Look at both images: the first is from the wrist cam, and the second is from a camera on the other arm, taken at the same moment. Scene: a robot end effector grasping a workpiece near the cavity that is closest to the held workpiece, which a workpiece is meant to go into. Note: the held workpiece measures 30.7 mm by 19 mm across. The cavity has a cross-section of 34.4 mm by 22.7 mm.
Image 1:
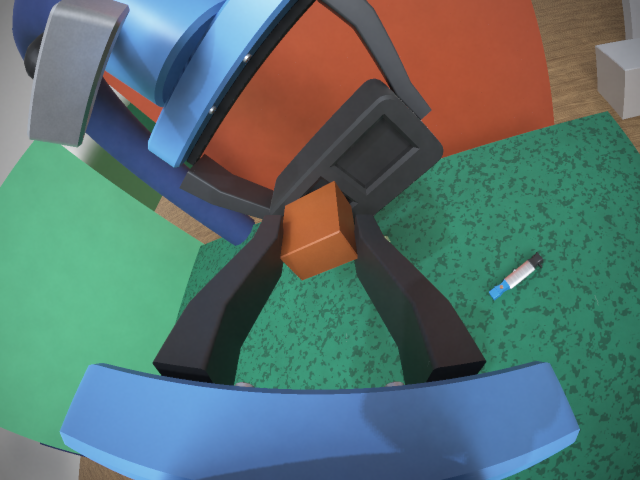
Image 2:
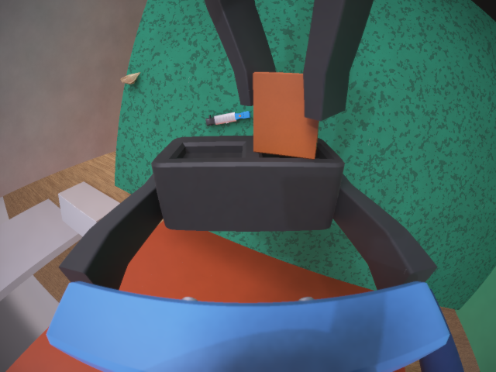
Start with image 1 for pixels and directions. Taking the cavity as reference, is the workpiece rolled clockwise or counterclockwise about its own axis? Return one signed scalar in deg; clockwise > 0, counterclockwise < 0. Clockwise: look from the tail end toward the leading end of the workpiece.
+19

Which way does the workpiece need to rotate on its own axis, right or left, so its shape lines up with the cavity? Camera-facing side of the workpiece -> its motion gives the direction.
left

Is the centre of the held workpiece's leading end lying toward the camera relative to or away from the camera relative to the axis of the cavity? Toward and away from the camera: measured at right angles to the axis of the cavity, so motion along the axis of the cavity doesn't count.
toward

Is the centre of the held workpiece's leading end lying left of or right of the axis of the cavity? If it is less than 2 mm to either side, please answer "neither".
neither

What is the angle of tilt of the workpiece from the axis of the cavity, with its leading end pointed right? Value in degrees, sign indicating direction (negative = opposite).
0

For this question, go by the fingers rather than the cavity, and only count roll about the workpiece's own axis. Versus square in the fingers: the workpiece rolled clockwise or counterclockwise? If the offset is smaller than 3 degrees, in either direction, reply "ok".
counterclockwise
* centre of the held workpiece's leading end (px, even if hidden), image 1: [318, 205]
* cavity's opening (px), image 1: [317, 212]
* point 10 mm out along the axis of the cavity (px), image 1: [317, 223]
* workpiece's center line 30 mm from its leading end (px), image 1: [318, 243]
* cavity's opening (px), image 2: [293, 149]
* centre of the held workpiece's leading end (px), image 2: [286, 150]
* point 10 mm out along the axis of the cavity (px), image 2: [294, 131]
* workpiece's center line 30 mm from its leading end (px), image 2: [289, 92]
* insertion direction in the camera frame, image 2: [0.00, 0.88, 0.48]
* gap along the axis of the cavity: 0 mm
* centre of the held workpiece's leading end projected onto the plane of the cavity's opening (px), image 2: [286, 150]
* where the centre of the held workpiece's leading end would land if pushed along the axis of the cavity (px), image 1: [318, 205]
